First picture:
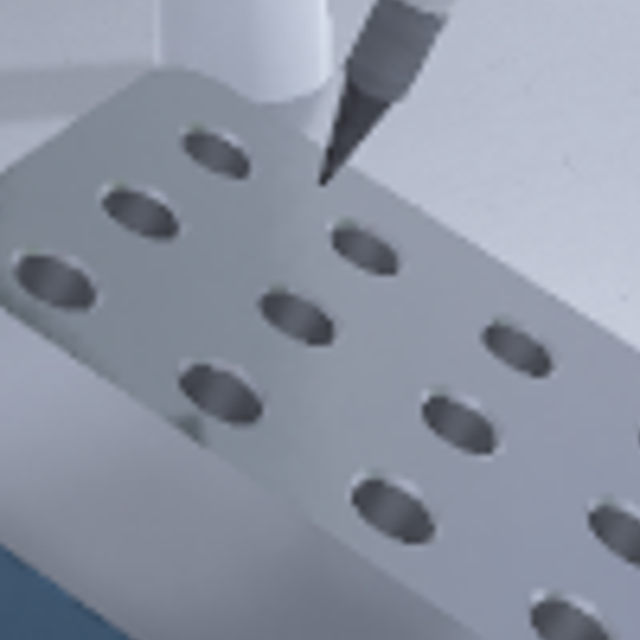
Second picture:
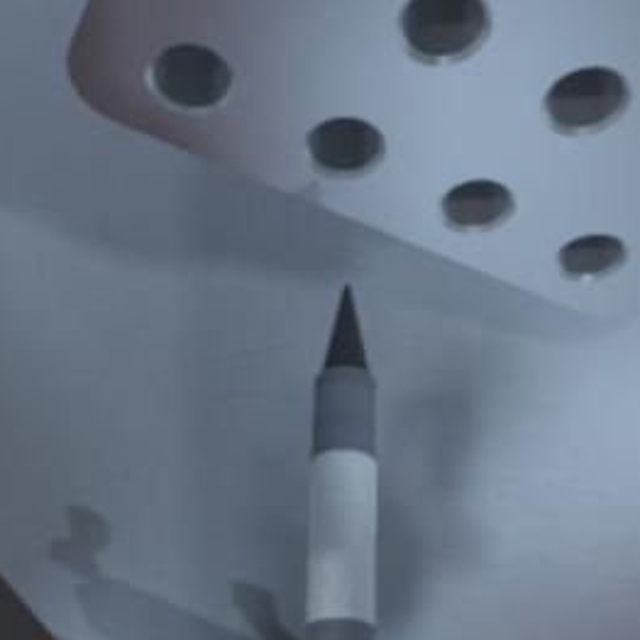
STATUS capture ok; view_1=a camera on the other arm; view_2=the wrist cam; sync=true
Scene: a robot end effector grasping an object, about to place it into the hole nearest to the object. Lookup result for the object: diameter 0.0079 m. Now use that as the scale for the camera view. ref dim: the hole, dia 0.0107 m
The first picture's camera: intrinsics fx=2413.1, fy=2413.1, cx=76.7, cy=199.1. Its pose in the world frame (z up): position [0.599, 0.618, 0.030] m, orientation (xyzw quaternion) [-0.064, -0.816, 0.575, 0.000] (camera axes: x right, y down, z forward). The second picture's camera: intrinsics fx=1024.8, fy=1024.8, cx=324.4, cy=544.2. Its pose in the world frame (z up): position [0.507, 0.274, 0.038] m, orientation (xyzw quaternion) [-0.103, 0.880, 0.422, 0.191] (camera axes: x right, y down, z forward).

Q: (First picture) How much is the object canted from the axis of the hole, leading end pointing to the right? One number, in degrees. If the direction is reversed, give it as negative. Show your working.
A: Leading end at (321,184)
20 mm back along its center line: (393,44)
If it were straight, that would be at (397,45)
The difference has a component of 4.0 px to the left
At about 9.02 px/mm, that's 4.0 / 9.02 = 0.4 mm
Its tail end leans asin(0.4 / 20) = 1° that way, so its leading end points to the right
So: 1
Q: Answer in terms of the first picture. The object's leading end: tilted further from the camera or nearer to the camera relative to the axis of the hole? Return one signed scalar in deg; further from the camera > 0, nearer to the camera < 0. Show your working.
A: If it were straight, the object would be seen about 62° from end-on
It's seen about 62° from end-on
Its tail end leans 62 - 62 = 0°
So: 0
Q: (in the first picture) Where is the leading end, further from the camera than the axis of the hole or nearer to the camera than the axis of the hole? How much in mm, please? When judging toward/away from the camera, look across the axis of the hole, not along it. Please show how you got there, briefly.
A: The first picture: leading end at (321,184), hole at (224,390)
The second picture: leading end at (347,286), hole at (344,149)
Let g be the gap along the axis, d the offset away from the first picture's camera, and s the offset to the right in the first picture
s ≈ -1.7 mm
In the first picture it looks 26.2 mm out along the axis: 0.84 g + 0.55 d = 26.2
In the second picture it looks 17.0 mm out along the axis: 0.72 g - 0.64 d + 0.27 s = 17.0
Solving: g = 28.2 mm, d = 4.5 mm
So: Further, 4.5 mm
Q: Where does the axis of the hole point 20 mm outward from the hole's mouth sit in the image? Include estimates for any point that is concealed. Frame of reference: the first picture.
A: (294,263)
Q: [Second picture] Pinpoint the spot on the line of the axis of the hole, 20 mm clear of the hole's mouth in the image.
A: (345,258)
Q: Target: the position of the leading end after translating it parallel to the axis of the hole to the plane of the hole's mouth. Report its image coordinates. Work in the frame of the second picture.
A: (345,124)
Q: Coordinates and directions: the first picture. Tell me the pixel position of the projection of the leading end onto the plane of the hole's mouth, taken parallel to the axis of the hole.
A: (221,365)
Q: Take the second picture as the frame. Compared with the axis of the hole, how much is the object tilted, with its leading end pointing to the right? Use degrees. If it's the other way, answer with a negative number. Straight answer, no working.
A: 1
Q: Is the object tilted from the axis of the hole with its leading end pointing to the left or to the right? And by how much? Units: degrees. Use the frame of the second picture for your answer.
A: Right, 1 deg
